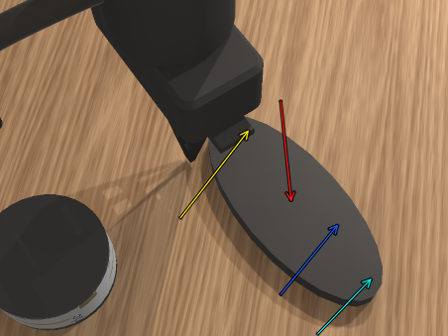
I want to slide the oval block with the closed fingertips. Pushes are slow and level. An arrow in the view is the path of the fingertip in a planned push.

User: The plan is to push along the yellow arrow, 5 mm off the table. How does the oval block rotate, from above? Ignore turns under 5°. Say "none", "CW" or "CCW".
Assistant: CW
